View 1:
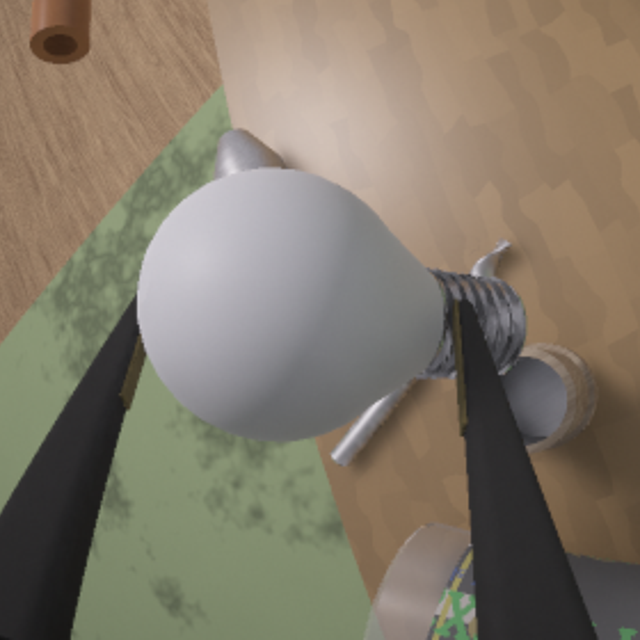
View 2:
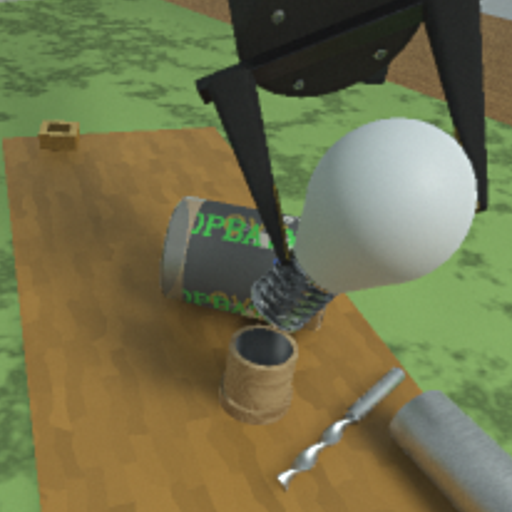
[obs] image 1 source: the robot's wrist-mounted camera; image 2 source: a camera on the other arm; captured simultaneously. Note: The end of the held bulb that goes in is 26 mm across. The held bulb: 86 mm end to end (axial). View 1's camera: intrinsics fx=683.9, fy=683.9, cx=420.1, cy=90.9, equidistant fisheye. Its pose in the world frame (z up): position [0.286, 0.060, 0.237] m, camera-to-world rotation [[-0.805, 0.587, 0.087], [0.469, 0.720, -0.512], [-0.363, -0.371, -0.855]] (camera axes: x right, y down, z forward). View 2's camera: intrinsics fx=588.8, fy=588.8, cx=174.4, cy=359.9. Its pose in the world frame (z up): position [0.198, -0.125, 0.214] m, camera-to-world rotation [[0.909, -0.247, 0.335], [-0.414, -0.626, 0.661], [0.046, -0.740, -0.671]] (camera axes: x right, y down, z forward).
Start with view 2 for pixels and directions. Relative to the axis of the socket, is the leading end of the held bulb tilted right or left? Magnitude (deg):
31 degrees left
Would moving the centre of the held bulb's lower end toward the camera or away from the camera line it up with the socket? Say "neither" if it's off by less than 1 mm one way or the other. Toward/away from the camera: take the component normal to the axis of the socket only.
Away
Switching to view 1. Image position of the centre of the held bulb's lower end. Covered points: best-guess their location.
(492, 328)
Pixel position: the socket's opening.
(521, 401)
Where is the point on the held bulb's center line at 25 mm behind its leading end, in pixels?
(410, 321)
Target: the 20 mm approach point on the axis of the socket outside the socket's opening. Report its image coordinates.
(504, 404)
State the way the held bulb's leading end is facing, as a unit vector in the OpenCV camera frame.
[0.79, 0.27, 0.54]
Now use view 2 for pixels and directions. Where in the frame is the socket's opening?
(264, 346)
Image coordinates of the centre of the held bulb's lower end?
(274, 308)
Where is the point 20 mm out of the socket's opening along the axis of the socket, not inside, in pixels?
(270, 312)
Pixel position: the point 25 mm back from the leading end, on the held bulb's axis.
(317, 268)
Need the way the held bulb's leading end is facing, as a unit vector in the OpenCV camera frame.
[-0.55, 0.55, 0.62]
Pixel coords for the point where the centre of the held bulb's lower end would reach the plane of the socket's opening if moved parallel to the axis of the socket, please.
(261, 375)
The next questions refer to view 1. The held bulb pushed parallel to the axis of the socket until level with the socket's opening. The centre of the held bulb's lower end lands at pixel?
(525, 334)
